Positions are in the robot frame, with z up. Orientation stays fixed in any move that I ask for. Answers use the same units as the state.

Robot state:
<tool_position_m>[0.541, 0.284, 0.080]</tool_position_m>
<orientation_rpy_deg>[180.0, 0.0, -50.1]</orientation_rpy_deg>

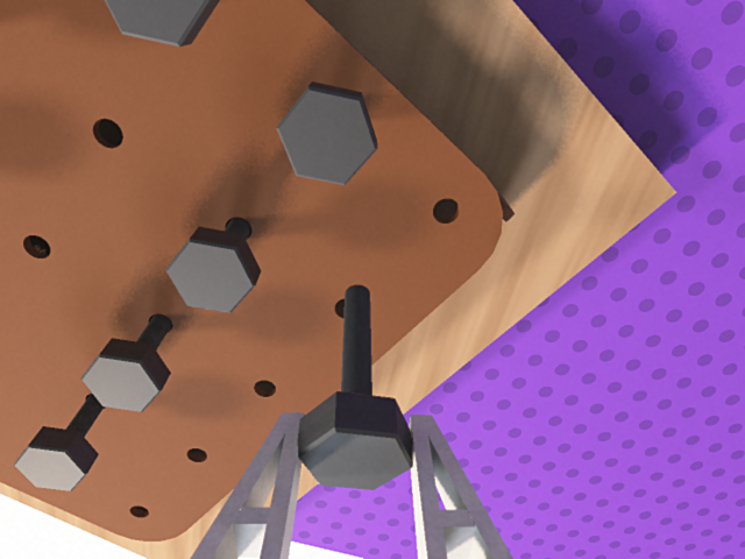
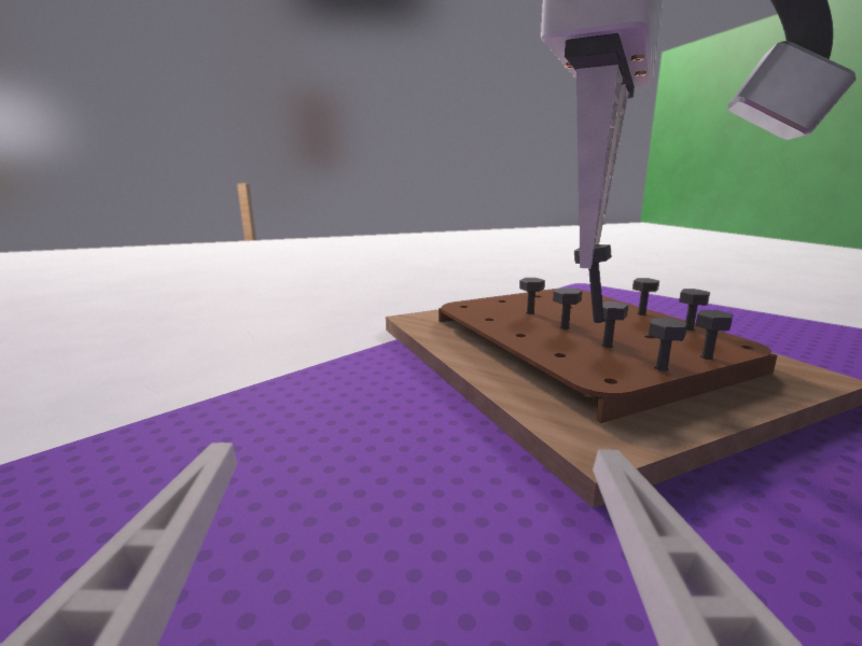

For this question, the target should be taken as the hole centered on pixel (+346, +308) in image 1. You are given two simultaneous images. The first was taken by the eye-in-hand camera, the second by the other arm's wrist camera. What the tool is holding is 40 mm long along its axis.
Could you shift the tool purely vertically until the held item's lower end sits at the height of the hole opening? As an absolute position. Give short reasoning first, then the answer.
Now at [0.541, 0.284, 0.080]
Move by [0.000, 0.000, -0.023]
x: 0.541 + 0.000 = 0.541
y: 0.284 + 0.000 = 0.284
z: 0.080 - 0.023 = 0.057
=> [0.541, 0.284, 0.057]
